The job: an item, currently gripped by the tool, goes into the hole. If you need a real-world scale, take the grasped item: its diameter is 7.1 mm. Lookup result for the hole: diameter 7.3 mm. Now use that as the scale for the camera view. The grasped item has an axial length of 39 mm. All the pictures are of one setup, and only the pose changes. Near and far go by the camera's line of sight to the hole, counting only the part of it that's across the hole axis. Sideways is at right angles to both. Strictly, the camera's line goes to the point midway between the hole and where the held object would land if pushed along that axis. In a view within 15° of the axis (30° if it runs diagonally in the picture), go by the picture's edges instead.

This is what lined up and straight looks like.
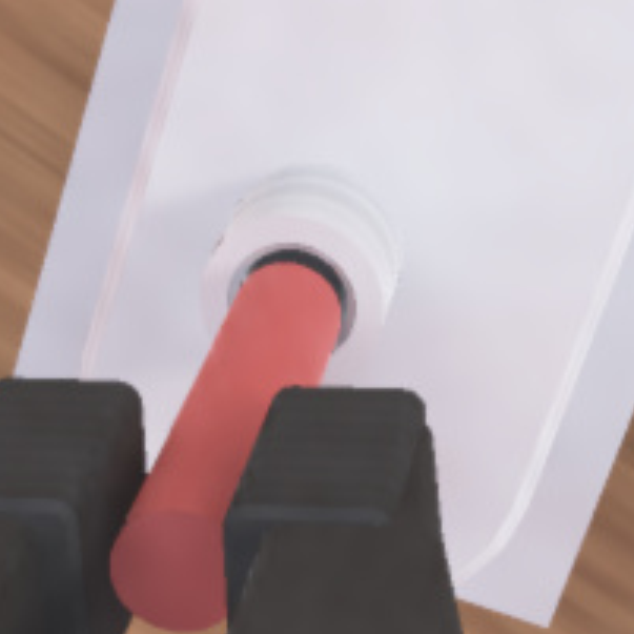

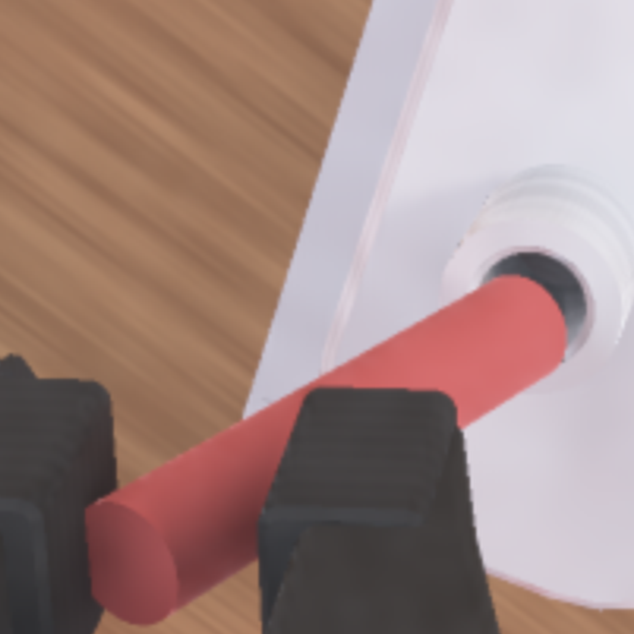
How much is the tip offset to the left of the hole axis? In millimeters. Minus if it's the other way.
0.0

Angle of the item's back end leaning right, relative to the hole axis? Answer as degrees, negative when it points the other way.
-19.1

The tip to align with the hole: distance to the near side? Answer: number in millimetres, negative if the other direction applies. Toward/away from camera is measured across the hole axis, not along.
0.0
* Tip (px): [519, 327]
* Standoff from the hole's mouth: 3.8 mm

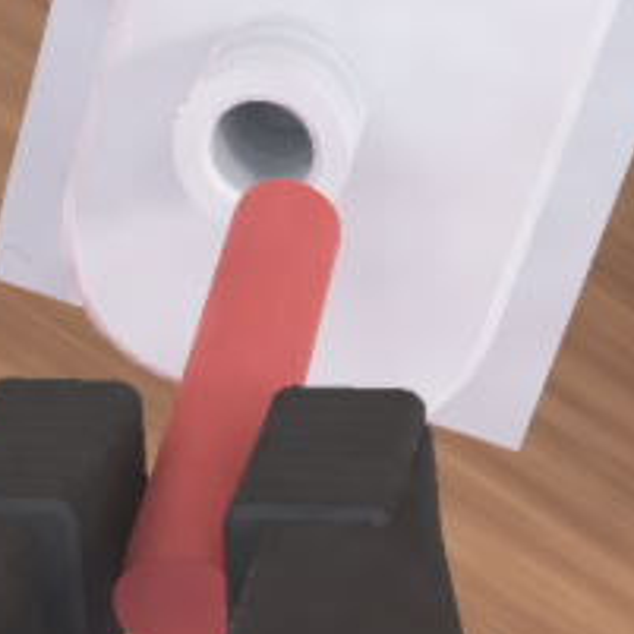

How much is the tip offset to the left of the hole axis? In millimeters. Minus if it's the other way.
-3.4

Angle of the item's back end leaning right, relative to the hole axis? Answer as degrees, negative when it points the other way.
2.6

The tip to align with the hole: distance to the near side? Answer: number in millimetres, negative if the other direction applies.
-2.2
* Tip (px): [286, 227]
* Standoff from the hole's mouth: 14.5 mm

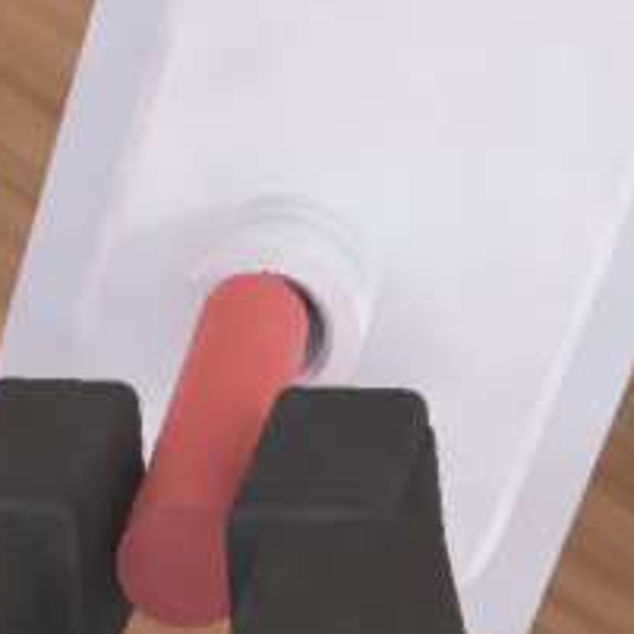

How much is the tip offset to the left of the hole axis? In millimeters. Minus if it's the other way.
1.2

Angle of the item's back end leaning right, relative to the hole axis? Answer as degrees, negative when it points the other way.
2.2

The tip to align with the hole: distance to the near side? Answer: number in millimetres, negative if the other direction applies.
-0.7
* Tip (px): [253, 323]
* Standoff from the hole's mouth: 1.2 mm

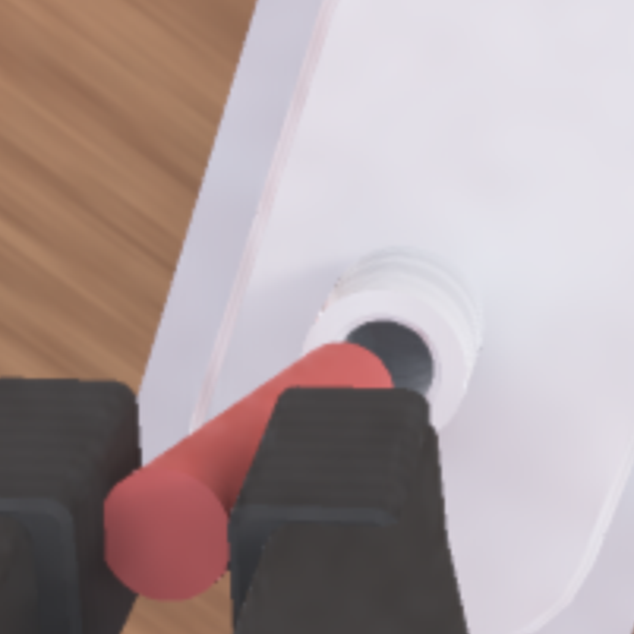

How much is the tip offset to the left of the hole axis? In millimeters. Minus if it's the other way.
1.9

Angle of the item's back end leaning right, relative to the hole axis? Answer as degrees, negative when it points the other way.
-7.1

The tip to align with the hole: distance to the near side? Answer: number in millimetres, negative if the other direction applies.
-3.5
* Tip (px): [342, 394]
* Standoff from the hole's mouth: 17.6 mm

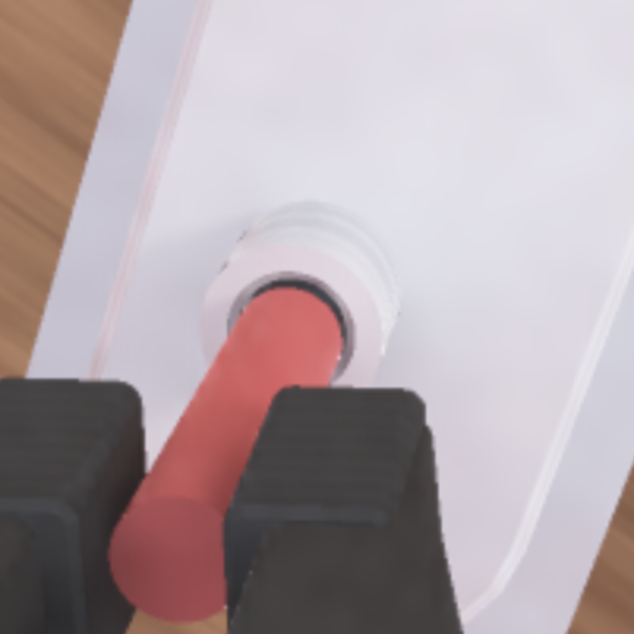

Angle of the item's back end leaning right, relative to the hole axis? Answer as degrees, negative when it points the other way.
0.0

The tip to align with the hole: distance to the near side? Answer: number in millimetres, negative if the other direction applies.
0.1
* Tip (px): [288, 339]
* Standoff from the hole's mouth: 1.0 mm

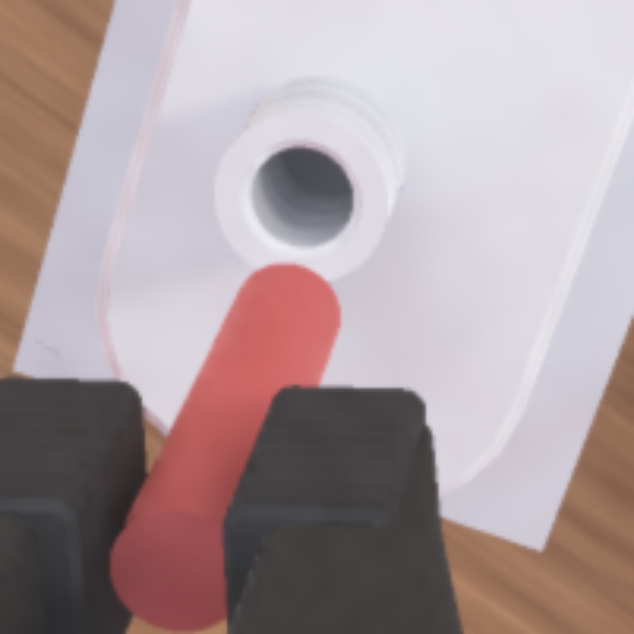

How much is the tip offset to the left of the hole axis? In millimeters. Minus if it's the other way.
-2.6

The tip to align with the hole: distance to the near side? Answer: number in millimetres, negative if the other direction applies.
3.0
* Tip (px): [287, 314]
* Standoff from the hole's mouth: 14.1 mm

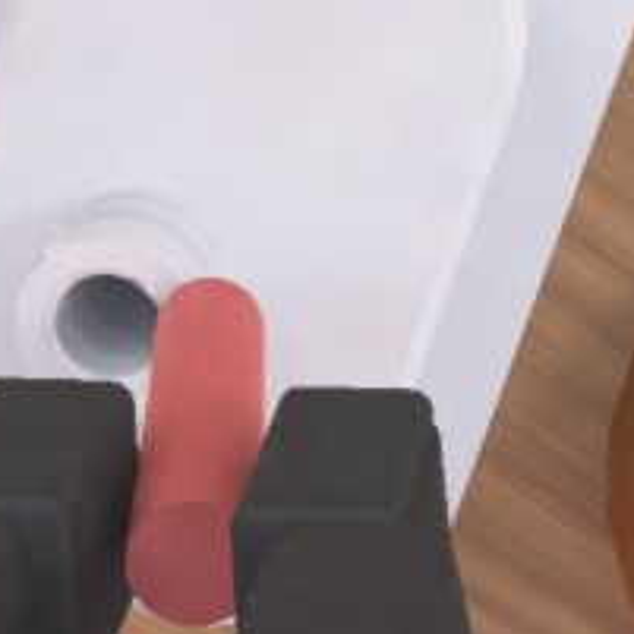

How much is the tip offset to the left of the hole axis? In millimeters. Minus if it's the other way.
-5.9

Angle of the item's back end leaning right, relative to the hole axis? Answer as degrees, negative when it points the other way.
6.5

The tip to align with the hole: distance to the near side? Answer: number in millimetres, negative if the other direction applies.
-4.0
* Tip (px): [210, 328]
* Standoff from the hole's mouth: 0.7 mm
